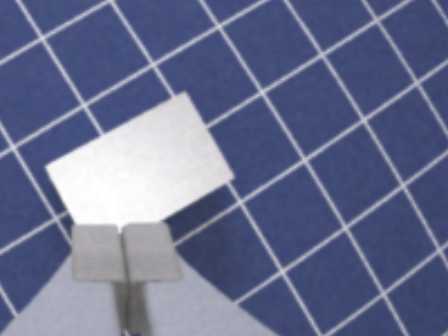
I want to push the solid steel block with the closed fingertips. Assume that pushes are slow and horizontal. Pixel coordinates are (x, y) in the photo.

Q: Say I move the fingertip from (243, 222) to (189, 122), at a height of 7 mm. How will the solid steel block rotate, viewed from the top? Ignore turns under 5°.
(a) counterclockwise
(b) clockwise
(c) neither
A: a
